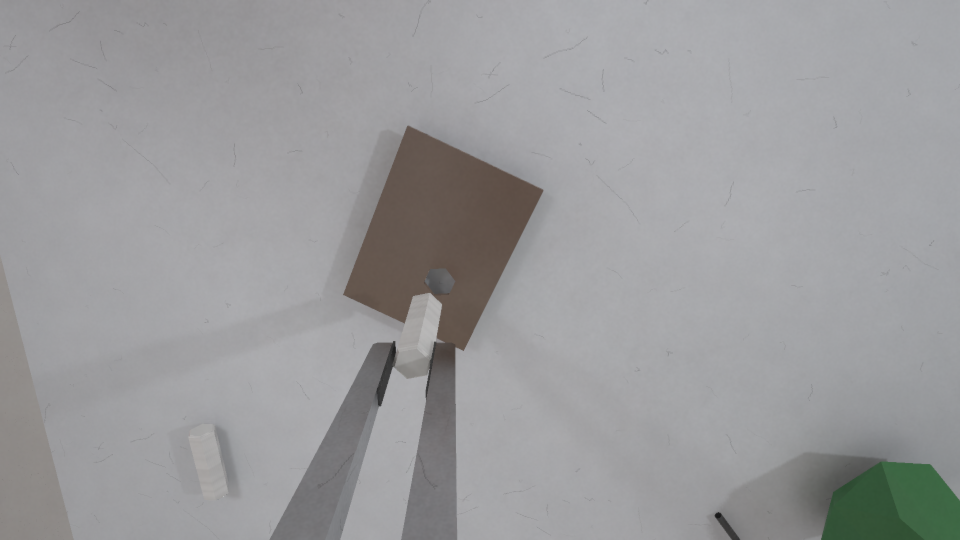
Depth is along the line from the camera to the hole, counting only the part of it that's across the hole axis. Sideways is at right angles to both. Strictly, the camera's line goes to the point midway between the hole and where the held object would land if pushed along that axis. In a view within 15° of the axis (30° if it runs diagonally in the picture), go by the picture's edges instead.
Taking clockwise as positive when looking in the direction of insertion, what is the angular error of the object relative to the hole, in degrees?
-6°

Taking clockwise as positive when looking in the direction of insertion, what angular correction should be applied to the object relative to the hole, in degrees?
6°

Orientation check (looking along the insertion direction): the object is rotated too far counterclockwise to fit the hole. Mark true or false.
True

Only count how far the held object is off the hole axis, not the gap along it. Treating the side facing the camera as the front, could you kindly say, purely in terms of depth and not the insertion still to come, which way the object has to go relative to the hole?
Toward the front

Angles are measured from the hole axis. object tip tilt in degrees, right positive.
-8

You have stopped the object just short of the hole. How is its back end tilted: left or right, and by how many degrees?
Right, 8°

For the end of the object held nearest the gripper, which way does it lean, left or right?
right
